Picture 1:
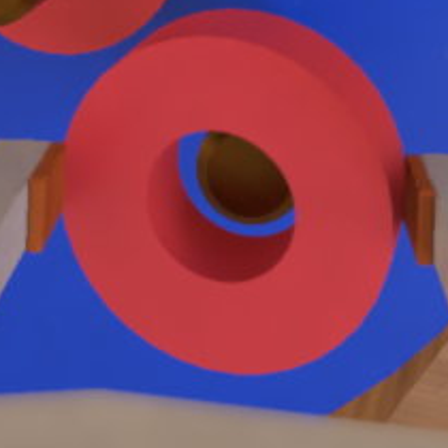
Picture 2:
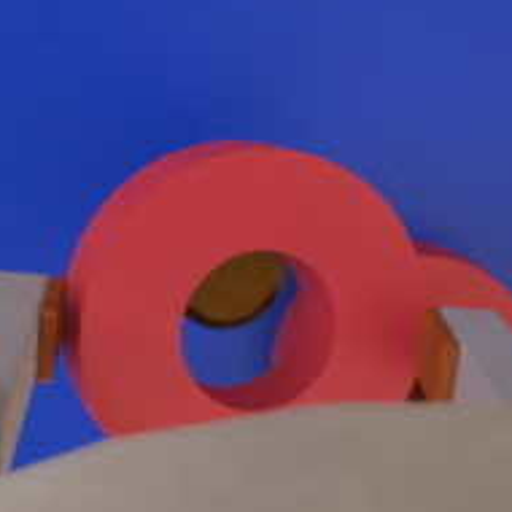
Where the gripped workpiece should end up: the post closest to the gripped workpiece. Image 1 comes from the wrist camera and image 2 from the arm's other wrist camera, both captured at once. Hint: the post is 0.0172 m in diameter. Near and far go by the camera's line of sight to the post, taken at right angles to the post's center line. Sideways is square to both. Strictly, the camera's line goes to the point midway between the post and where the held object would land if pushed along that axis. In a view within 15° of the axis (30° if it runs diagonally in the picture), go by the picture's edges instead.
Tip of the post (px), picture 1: (249, 174)
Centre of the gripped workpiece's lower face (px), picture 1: (246, 166)
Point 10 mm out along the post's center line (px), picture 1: (241, 202)
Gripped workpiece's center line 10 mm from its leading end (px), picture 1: (224, 198)
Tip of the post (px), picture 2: (226, 275)
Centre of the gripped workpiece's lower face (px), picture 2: (229, 311)
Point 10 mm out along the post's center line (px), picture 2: (236, 294)
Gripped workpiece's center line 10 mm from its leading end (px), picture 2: (253, 327)
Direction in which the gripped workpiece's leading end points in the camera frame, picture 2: [-0.28, -0.17, 0.94]
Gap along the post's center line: 6.0 mm
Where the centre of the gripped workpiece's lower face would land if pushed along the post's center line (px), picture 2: (223, 300)
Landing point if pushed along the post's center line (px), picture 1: (251, 151)
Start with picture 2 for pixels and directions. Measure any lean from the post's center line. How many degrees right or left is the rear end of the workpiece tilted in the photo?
11° right.
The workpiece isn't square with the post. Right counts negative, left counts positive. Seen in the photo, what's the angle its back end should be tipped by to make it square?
11°
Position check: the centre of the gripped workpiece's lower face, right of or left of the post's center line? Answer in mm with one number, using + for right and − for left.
-2.0
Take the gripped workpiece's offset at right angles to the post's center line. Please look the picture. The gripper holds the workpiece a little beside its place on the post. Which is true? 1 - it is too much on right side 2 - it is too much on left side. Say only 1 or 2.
2
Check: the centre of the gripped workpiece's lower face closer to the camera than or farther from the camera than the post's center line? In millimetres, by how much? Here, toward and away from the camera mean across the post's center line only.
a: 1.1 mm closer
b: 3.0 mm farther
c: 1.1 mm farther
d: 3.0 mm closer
b
